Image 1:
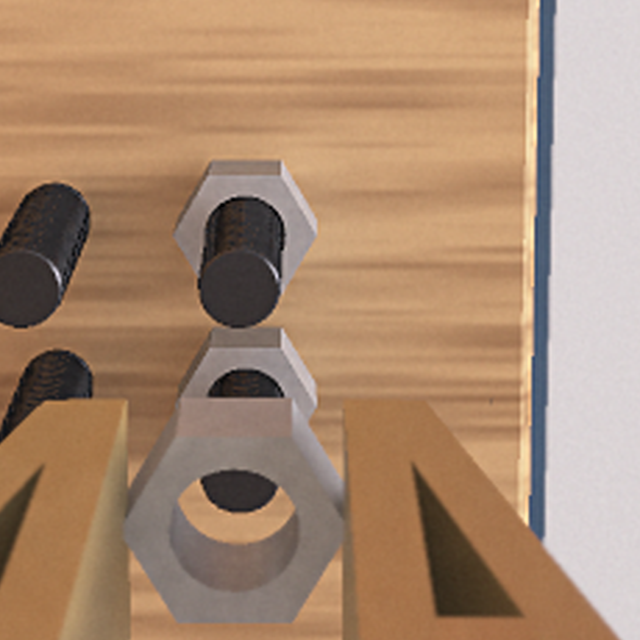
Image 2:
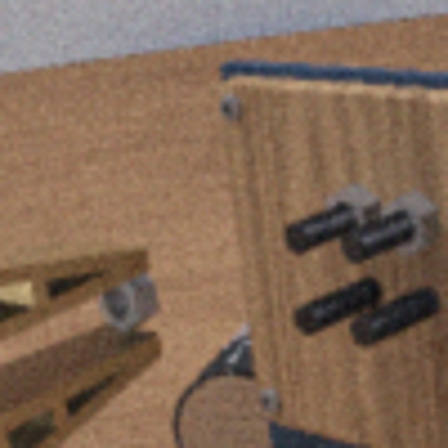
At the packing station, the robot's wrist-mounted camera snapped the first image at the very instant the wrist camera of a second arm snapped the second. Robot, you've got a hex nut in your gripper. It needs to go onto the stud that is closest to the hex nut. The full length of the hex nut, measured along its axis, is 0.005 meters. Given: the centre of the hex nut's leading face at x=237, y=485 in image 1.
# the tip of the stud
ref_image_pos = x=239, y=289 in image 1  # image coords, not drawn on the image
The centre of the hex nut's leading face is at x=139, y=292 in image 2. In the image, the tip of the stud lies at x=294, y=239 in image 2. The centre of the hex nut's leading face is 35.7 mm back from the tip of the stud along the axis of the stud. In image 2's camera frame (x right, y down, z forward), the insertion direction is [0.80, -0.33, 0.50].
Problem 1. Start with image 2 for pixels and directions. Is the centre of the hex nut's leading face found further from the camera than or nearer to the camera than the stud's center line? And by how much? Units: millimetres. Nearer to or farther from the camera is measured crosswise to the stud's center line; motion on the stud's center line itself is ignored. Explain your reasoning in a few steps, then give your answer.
Image 2: leading end at x=139, y=292, stud at x=294, y=239
Image 1: leading end at x=237, y=485, stud at x=239, y=289
Let g be the gap along the axis, d the offset away from image 2's camera, and s the offset downward in image 2
s ≈ -1.5 mm
In image 2 it looks 27.0 mm out along the axis: 0.74 g + 0.67 d = 27.0
In image 1 it looks 9.8 mm out along the axis: 0.31 g - 0.84 d + 0.44 s = 9.8
Solving: g = 35.8 mm, d = 0.8 mm
Final answer: Further, 0.8 mm
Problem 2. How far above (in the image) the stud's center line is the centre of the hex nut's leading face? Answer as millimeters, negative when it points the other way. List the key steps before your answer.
Leading end at x=139, y=292, stud at x=294, y=239
Gap along the axis ≈ 35.7 mm
Pushed straight on, it lands at x=289, y=232
Its miss has a component of 8.3 px toward the top of the picture
Scale that way ≈ 5.68 px/mm
Offset = 8.3 / 5.68 = 1.5 mm
Final answer: 1.5
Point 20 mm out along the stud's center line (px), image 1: x=228, y=394
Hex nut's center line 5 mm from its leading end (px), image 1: x=234, y=530
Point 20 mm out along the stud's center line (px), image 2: x=213, y=271
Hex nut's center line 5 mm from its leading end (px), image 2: x=116, y=301
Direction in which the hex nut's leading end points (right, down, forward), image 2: [0.80, -0.33, 0.51]
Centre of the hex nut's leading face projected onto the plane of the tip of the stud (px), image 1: x=255, y=273
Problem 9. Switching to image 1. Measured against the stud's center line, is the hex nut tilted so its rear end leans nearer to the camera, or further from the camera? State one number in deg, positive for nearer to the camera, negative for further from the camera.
-1
